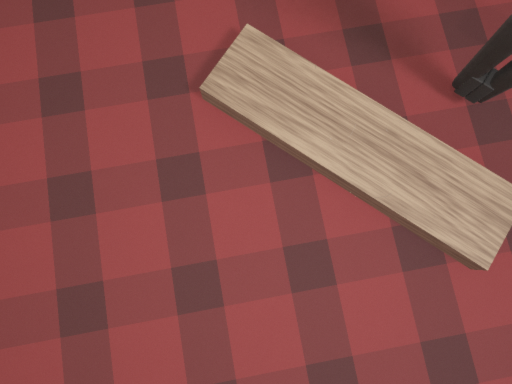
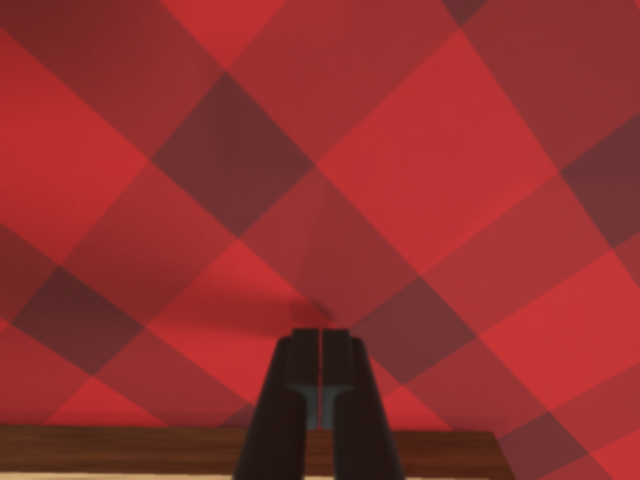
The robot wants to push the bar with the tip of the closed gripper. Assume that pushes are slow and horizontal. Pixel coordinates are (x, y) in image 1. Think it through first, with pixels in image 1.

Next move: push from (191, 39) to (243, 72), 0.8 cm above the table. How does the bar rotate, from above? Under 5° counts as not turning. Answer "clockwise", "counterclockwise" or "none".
Center of mass: (356, 143)
The line of the push goes through the center of mass.
That leaves almost no lever to turn it.
Answer: none
